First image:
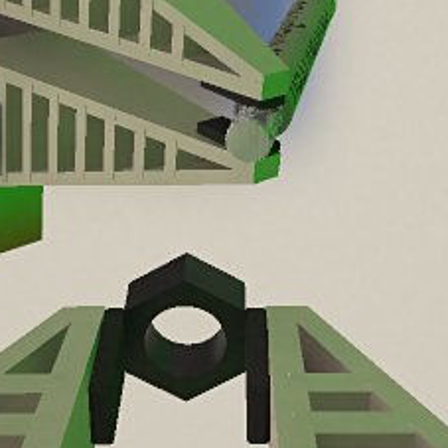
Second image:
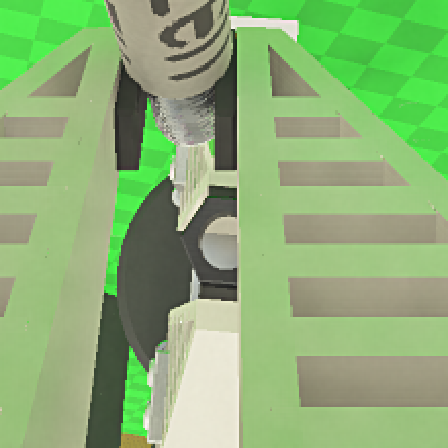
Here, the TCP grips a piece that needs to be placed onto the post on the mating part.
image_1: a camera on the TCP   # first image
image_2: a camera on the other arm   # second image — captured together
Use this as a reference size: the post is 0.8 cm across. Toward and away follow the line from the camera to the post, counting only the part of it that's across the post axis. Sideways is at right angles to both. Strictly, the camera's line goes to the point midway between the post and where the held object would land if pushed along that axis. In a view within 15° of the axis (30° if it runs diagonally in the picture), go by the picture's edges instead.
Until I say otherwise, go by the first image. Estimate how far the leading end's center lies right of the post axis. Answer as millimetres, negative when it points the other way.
2

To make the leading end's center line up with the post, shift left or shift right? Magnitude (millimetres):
2 mm left

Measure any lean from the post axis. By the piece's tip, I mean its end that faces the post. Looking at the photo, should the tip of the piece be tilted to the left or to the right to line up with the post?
To the right.

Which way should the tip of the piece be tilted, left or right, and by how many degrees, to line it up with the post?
Right, 10 degrees

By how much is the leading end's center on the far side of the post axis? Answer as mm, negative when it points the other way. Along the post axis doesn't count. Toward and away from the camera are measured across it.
-2

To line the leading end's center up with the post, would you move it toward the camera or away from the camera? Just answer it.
away
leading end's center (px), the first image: (187,310)
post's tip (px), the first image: (247,142)
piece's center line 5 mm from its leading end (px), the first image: (185,333)
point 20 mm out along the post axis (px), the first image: (226,184)
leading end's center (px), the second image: (226,240)
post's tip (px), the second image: (190,113)
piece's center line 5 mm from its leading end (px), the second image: (227,243)
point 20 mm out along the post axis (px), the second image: (202,172)
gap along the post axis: 61 mm
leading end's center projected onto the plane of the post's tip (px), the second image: (200,89)
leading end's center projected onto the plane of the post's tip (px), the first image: (265,138)

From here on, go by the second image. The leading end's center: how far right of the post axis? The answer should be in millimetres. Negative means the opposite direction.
2

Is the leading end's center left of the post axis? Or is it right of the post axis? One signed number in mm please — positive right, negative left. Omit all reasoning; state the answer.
2
